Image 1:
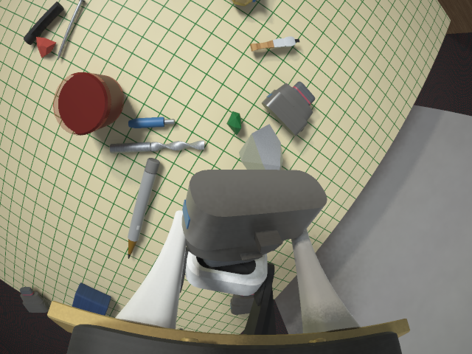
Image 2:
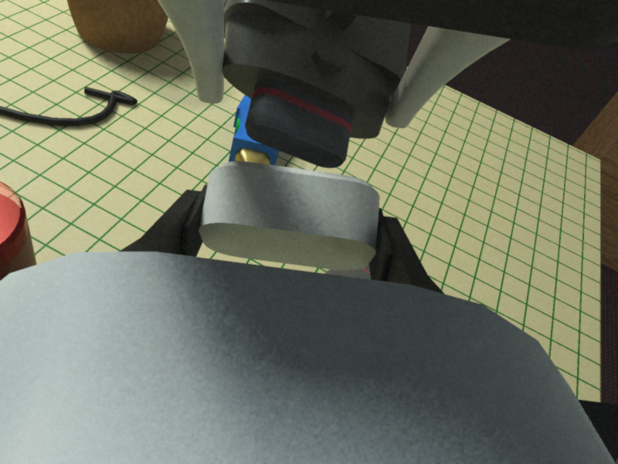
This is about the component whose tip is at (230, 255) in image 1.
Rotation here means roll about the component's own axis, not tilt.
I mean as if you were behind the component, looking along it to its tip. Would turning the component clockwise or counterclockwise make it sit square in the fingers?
clockwise
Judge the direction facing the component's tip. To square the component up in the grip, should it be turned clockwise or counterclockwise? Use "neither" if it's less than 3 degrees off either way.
counterclockwise
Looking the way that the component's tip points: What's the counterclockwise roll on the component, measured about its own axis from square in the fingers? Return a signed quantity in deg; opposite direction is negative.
+18
